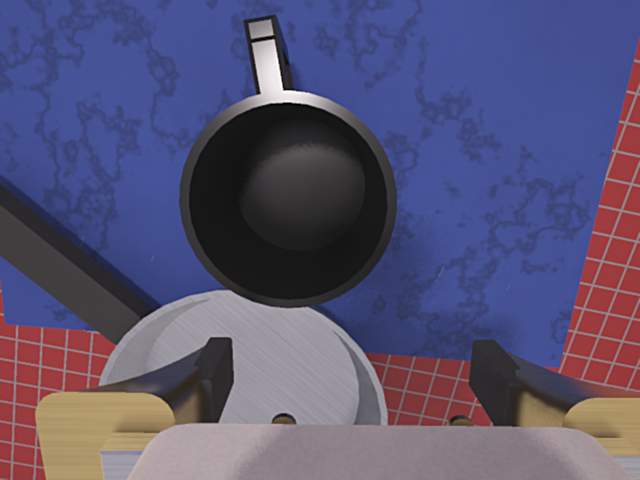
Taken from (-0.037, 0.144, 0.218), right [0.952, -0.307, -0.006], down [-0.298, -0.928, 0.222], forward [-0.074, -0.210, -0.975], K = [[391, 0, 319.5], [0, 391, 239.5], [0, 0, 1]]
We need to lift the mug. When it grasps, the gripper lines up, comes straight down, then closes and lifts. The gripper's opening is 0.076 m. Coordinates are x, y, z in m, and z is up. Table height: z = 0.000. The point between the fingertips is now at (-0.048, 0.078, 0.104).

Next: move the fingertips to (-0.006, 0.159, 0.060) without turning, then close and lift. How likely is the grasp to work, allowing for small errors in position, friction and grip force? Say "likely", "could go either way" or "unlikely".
unlikely
